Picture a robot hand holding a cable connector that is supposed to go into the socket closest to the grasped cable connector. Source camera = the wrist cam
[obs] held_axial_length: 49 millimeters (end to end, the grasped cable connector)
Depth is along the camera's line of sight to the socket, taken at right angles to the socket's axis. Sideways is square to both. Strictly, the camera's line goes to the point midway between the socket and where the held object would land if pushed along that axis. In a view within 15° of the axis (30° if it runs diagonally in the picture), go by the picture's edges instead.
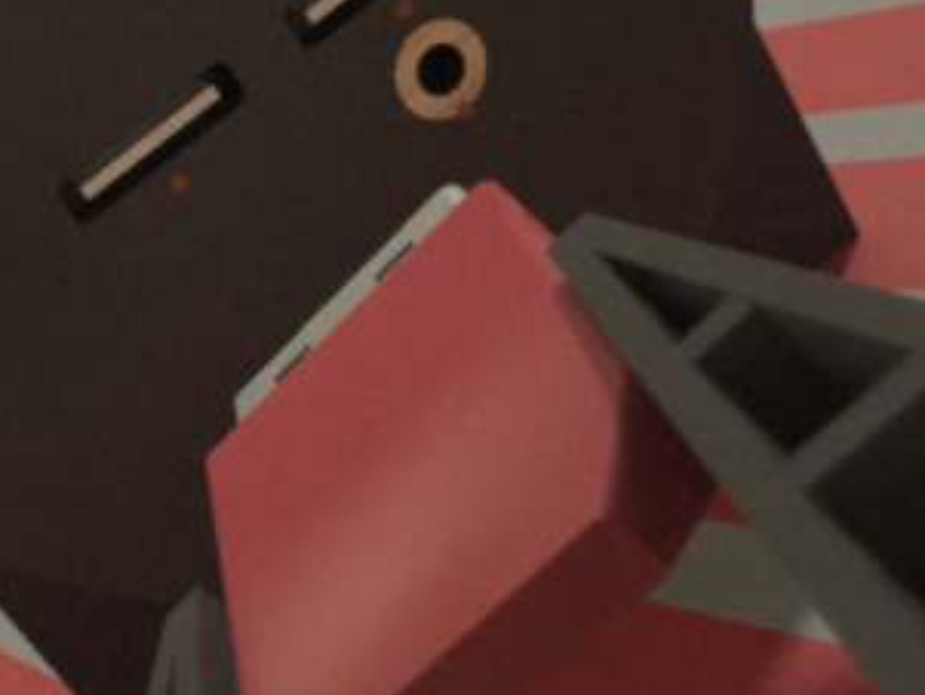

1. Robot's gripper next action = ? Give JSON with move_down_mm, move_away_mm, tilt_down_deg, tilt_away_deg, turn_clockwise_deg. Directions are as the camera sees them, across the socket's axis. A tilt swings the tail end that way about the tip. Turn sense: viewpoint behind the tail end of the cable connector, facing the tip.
{"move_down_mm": -4.0, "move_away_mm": -2.4, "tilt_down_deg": -12, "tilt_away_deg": 6, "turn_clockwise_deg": 14}
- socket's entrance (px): (151, 143)
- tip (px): (359, 315)
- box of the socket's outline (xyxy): [58, 61, 245, 223]
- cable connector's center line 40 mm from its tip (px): (466, 567)
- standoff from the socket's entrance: 69.5 mm
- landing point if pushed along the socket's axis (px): (151, 183)
